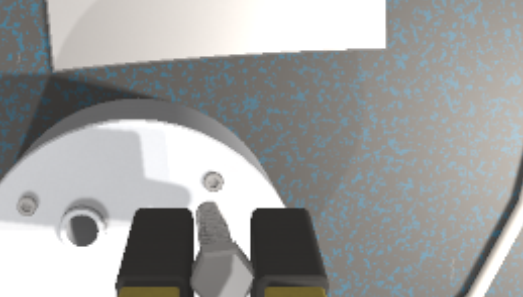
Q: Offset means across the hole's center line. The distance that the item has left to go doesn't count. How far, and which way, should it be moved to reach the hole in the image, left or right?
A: 25.8 mm left
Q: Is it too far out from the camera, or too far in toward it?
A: Too far in toward the camera, 7.4 mm.
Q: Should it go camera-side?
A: No.
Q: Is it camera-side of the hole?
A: Yes.
